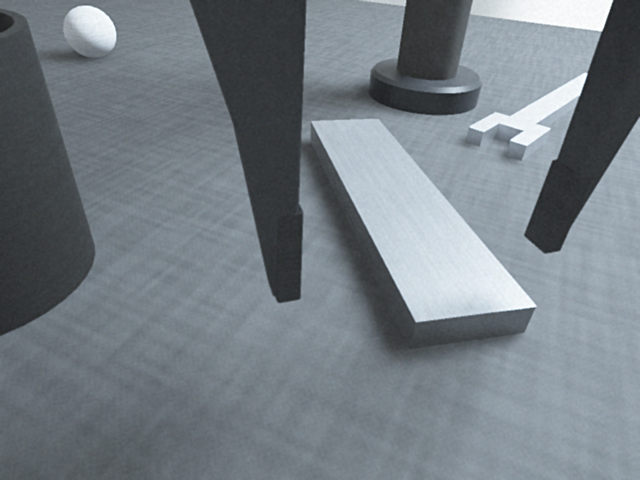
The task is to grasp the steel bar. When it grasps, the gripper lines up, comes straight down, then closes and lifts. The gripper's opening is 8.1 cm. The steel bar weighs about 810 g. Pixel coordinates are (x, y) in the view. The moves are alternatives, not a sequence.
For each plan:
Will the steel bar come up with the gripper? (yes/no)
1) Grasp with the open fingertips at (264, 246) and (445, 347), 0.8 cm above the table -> no
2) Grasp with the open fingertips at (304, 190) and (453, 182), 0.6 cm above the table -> yes
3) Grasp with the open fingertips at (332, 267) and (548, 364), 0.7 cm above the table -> no
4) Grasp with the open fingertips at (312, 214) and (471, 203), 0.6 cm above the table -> yes
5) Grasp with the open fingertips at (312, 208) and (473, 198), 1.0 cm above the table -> yes
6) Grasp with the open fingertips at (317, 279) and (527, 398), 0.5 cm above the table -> no
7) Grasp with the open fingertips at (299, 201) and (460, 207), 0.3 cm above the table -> yes
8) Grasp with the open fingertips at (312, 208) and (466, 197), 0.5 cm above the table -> yes
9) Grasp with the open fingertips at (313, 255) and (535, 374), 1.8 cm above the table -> no
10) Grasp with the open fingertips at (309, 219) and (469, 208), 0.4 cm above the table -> yes
